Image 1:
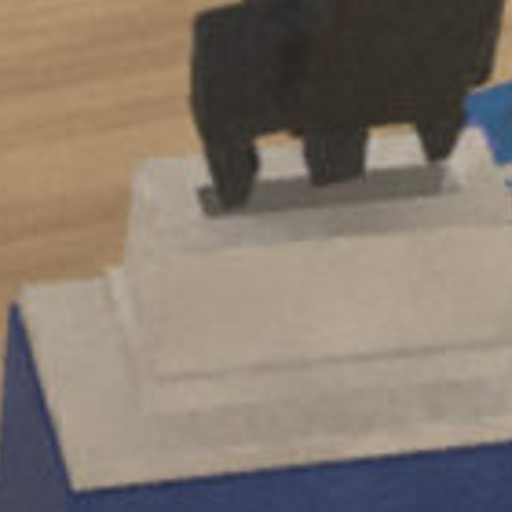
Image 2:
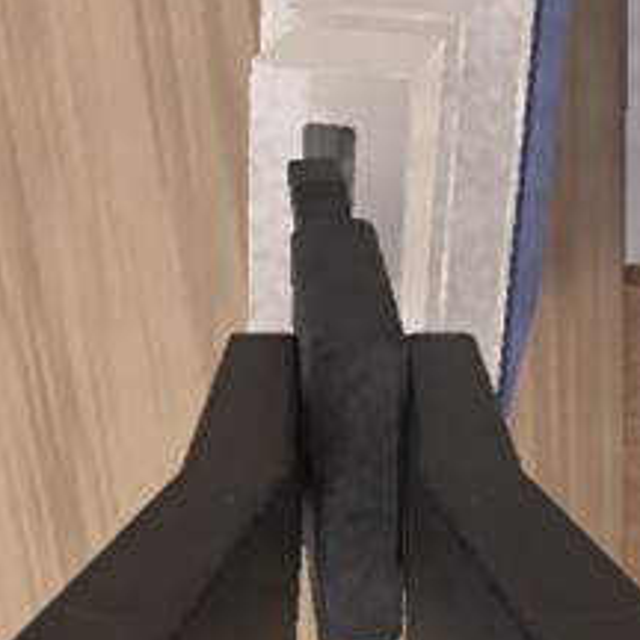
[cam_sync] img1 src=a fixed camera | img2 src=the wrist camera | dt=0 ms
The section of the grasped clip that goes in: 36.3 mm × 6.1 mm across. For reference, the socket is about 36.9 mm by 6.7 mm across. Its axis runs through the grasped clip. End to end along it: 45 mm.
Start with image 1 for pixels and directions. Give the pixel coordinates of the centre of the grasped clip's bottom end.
[332, 165]
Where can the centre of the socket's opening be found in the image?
[328, 190]
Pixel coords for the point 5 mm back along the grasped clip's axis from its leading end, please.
[334, 149]
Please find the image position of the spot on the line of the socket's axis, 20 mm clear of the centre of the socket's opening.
[345, 80]
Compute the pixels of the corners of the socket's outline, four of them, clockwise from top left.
[193, 186], [449, 161], [462, 193], [205, 219]
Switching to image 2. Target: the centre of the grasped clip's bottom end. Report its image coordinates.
[315, 279]
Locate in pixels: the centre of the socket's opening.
[324, 267]
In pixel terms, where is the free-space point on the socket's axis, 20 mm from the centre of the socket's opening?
[284, 327]
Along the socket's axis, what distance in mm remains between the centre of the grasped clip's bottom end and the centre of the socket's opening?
4 mm
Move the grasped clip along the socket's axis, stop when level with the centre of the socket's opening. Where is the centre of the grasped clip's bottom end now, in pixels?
[323, 267]
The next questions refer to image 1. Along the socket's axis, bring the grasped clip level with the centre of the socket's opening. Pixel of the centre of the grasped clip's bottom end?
[328, 189]
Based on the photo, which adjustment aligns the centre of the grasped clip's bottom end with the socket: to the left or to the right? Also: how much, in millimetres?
0 mm
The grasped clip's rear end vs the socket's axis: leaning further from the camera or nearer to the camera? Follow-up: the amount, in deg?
nearer, 21°
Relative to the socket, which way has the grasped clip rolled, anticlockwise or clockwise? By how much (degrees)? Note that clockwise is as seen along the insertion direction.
anticlockwise, 2°
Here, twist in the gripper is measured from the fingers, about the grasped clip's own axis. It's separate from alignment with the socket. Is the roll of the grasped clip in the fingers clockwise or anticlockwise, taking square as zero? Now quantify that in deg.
0°
